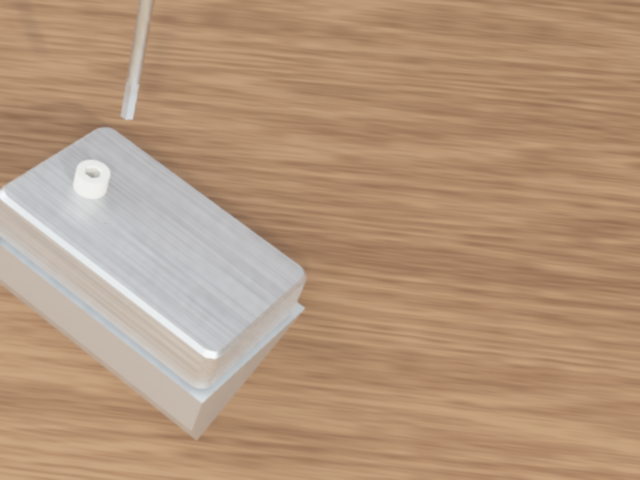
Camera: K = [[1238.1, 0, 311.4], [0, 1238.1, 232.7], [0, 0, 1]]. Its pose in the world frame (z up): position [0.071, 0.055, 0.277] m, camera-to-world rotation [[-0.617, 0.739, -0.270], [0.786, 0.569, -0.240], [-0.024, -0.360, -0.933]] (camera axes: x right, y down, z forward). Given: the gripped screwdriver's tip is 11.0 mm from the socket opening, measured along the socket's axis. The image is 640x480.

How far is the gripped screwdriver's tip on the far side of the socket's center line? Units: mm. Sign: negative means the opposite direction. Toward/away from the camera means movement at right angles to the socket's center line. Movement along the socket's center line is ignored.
8.4
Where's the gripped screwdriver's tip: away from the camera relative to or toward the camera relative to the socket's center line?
away
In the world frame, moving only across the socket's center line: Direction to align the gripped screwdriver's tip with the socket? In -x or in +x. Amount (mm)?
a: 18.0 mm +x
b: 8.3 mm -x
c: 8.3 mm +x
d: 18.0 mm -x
c
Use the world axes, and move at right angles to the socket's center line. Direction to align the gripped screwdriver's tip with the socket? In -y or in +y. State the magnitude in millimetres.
+y, 0.8 mm
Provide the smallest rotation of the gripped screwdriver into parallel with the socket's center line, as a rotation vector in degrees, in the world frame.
[-3, 0, -2]
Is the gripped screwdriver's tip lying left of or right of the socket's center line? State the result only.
right
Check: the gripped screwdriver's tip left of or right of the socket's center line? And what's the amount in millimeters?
right, 4.5 mm
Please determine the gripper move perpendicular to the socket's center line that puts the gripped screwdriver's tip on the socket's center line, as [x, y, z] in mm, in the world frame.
[8.3, 0.8, 4.6]
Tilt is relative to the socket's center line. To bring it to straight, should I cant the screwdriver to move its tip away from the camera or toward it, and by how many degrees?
Tip away from the camera, 2.0°
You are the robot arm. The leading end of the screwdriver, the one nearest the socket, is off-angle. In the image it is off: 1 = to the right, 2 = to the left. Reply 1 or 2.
1
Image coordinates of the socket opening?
(93, 171)
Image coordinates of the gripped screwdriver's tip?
(127, 116)
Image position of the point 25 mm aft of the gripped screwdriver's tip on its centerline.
(143, 23)
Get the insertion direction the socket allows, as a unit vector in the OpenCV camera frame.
[-0.28, 0.68, 0.68]
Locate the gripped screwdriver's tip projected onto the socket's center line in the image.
(101, 135)
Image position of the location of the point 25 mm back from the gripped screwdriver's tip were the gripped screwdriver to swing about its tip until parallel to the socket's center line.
(148, 27)
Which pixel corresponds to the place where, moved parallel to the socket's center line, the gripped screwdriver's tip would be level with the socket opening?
(118, 151)
